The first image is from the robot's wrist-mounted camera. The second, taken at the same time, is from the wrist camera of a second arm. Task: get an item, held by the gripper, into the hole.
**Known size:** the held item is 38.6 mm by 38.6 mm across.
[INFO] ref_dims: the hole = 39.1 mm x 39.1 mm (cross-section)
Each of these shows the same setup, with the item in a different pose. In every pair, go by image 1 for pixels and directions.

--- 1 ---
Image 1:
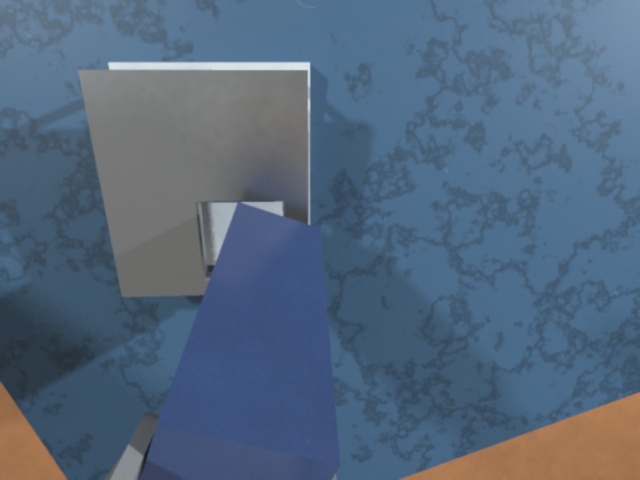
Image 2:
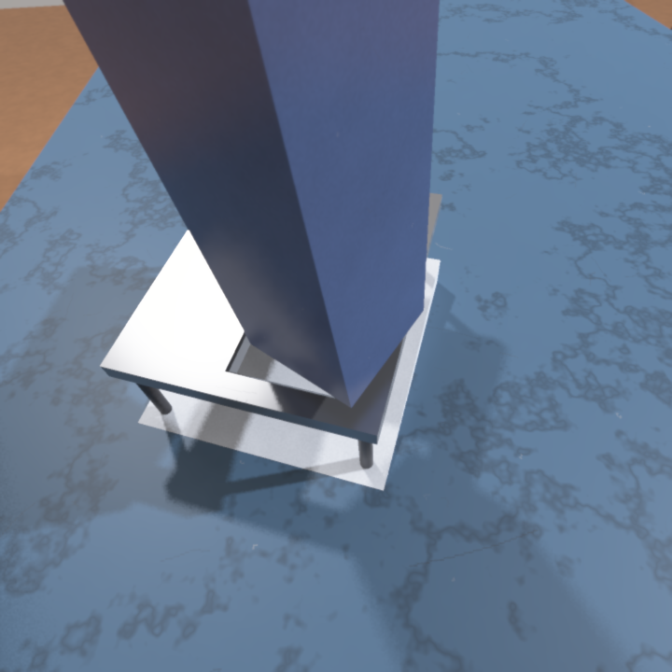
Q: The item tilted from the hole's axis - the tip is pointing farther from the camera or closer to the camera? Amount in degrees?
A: closer, 4°

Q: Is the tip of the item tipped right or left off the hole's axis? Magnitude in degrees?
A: right, 1°

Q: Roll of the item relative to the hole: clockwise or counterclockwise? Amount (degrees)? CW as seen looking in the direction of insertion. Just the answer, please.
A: clockwise, 20°

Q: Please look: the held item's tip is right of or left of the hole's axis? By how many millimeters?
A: right, 11.9 mm

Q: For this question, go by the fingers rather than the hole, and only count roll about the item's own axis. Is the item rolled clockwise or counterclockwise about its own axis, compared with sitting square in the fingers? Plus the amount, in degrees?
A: 0°

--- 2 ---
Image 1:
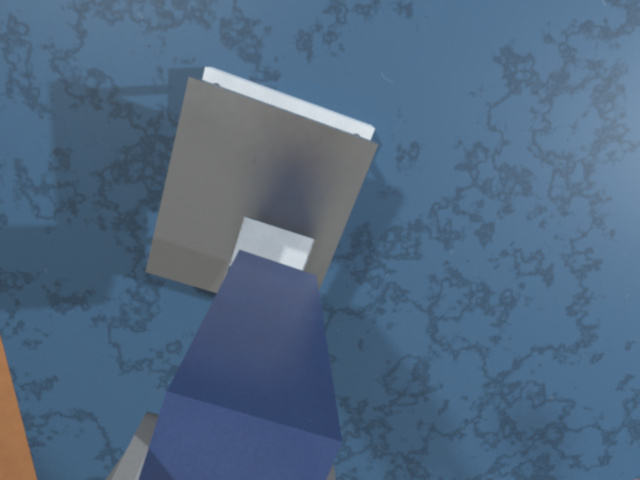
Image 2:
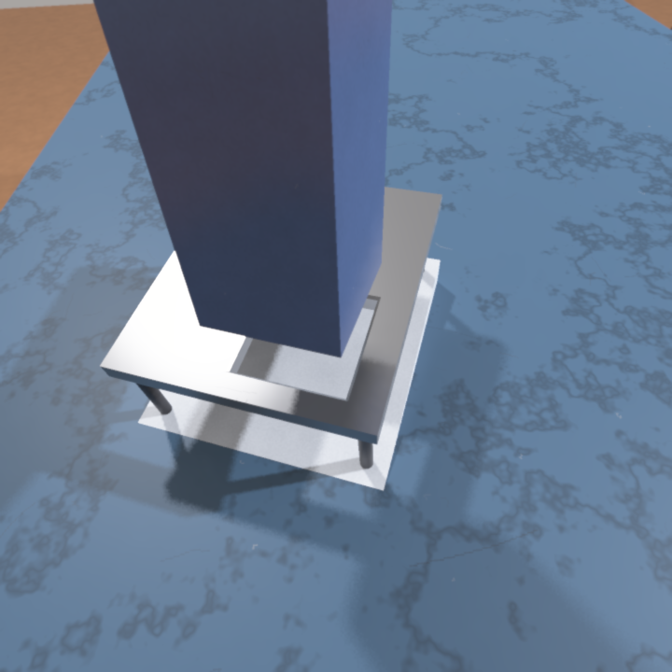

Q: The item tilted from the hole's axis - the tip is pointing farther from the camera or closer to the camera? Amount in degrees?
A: farther, 10°

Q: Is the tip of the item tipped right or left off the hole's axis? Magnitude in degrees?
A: 0°

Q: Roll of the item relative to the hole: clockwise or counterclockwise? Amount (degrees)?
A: clockwise, 1°

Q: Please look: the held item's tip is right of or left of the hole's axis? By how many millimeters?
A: right, 2.3 mm

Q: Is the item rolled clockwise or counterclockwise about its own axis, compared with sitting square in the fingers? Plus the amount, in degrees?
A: 0°

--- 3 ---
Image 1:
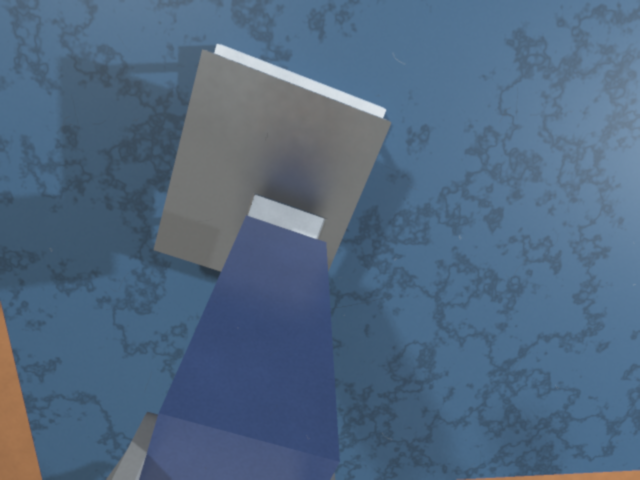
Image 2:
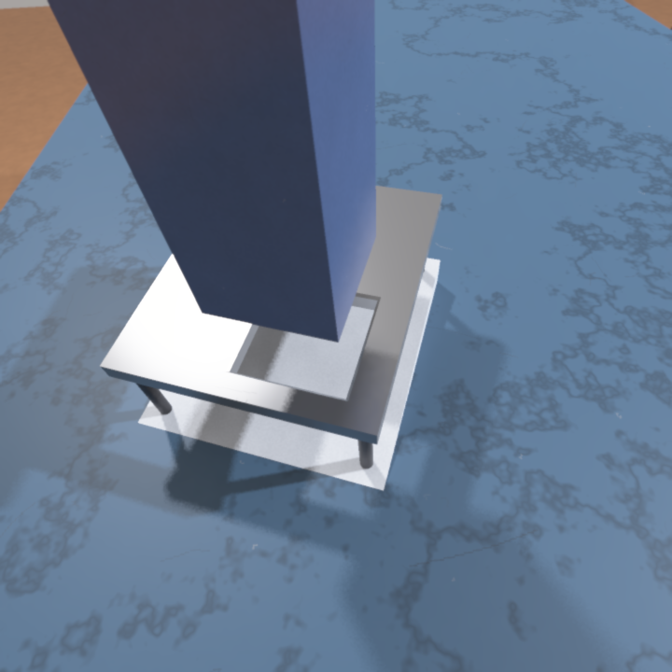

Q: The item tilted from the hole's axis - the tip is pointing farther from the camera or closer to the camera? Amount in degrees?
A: 0°

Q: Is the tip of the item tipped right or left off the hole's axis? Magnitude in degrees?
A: 0°

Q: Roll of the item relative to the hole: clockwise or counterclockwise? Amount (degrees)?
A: 0°

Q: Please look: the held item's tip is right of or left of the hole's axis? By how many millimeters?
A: 0.0 mm

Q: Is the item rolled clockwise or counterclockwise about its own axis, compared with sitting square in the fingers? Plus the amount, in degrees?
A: 0°

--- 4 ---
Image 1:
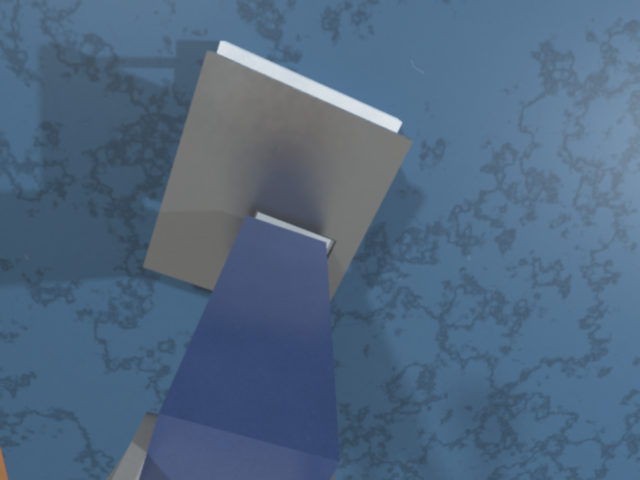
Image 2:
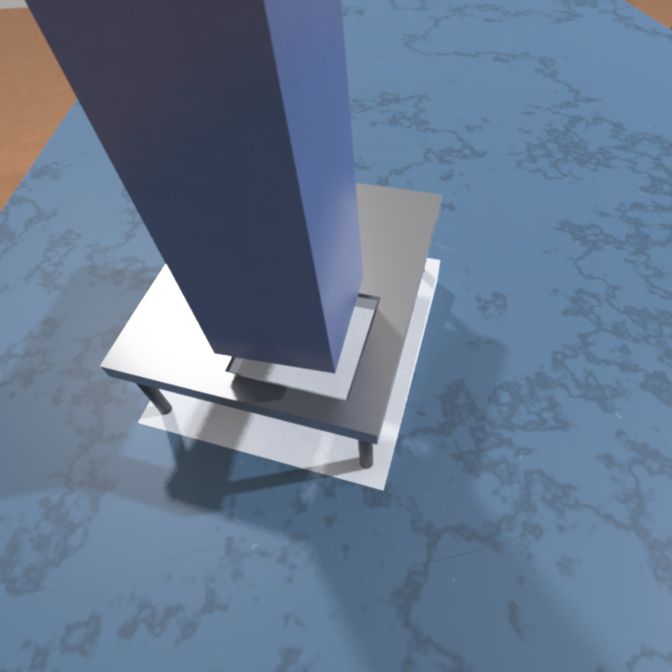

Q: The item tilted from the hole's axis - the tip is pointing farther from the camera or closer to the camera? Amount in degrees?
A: farther, 2°

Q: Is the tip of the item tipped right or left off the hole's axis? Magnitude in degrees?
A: right, 2°

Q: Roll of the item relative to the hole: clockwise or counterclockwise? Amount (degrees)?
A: counterclockwise, 3°

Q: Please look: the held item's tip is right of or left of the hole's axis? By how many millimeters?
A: left, 3.6 mm

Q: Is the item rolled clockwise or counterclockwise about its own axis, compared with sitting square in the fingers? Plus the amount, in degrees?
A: 0°
